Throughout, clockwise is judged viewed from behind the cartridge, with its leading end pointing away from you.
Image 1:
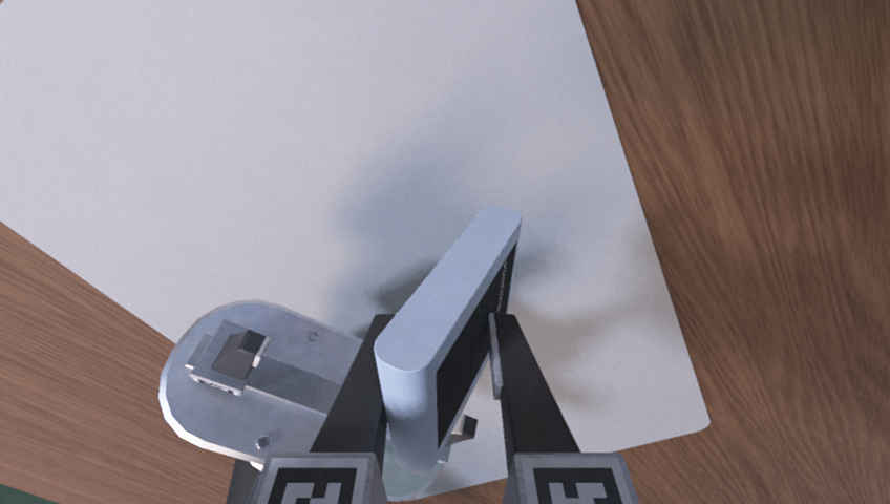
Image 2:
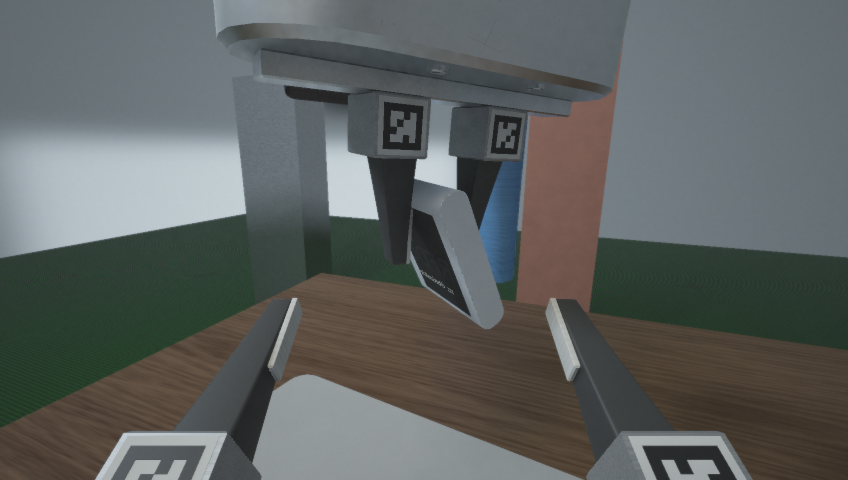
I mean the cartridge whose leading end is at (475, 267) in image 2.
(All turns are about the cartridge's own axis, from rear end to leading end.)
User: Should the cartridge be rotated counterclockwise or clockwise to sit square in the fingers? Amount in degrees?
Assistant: Counterclockwise, 28°

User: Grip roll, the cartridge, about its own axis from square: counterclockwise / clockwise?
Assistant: Clockwise
